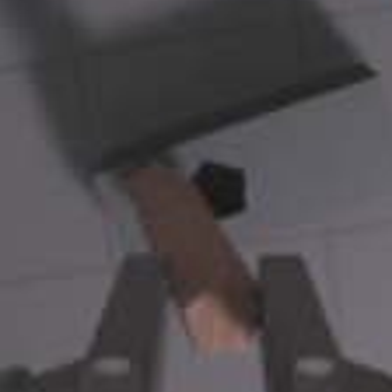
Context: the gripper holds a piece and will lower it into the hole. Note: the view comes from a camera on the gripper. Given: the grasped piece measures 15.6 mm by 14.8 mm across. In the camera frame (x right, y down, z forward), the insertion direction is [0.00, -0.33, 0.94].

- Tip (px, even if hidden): [158, 192]
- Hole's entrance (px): [216, 192]
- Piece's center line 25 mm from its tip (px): [176, 226]
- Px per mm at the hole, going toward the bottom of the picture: 4.1
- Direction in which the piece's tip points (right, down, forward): [-0.20, -0.36, 0.91]

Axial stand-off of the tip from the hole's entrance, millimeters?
Unclear when looking along the axis: about 0 to 24 mm. A look from the side would settle it.
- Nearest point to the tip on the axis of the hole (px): [216, 195]
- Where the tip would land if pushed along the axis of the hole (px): [159, 188]
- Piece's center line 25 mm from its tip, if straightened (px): [152, 222]

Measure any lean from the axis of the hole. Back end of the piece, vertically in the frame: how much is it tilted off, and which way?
2°, down

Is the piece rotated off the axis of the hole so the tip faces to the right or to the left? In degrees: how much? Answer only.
11° left

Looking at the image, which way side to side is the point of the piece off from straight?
Left

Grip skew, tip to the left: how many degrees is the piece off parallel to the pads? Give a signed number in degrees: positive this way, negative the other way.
11

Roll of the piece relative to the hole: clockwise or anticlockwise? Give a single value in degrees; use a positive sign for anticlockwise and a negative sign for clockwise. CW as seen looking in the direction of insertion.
-20

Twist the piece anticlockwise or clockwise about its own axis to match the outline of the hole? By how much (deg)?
20° anticlockwise
